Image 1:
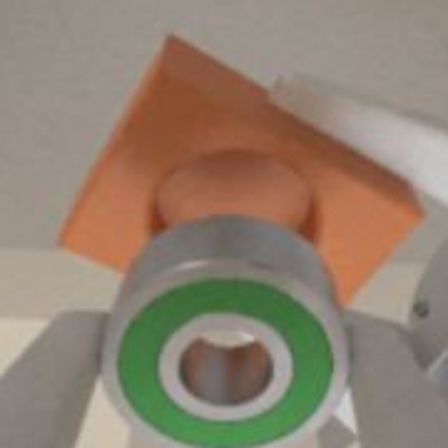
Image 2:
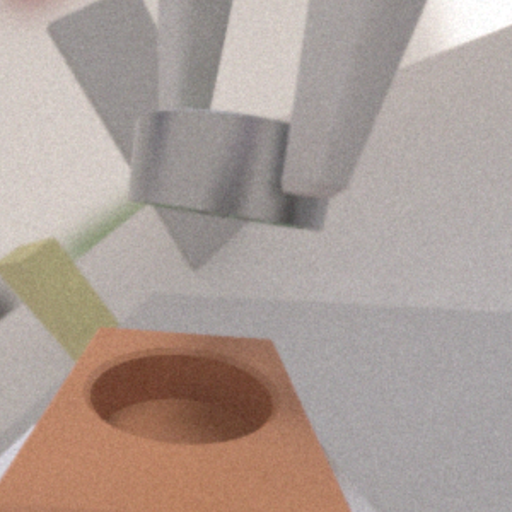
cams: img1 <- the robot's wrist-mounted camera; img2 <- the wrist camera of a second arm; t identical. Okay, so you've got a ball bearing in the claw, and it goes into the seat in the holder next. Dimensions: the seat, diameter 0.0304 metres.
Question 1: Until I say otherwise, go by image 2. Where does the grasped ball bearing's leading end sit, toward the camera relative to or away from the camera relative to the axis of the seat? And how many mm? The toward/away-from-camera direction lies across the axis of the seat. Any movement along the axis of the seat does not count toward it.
3.8 mm away
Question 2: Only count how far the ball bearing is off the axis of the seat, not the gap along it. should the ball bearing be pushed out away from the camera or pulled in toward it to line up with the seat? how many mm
pulled in toward the camera, 3.8 mm
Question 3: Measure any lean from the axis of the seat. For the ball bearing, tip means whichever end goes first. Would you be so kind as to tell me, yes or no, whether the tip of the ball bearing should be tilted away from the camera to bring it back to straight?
Yes
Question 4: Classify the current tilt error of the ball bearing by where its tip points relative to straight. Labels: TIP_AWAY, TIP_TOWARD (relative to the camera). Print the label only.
TIP_TOWARD
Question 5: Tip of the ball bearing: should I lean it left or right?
Right.
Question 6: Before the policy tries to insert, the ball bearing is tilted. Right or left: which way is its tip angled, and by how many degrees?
Left, 5 degrees
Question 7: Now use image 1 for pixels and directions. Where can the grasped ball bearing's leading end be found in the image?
(229, 312)
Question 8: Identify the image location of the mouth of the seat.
(235, 228)
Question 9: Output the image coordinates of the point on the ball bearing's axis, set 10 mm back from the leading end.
(226, 362)
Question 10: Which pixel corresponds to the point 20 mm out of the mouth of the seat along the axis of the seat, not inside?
(235, 304)
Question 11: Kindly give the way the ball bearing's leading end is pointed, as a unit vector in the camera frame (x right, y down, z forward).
[-0.03, -0.38, 0.92]
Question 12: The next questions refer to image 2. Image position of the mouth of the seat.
(182, 385)
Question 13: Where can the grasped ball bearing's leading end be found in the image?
(224, 216)
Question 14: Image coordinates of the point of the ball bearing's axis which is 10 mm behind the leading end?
(235, 148)
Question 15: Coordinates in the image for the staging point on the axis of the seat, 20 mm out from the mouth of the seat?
(191, 268)
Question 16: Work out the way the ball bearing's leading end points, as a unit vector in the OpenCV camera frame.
[-0.15, 0.96, 0.23]
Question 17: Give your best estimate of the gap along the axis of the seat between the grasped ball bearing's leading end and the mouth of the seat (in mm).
27.9
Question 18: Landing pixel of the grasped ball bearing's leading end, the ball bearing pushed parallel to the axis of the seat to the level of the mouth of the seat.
(208, 377)
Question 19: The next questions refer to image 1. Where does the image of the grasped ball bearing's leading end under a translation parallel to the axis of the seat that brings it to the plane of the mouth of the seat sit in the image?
(230, 201)
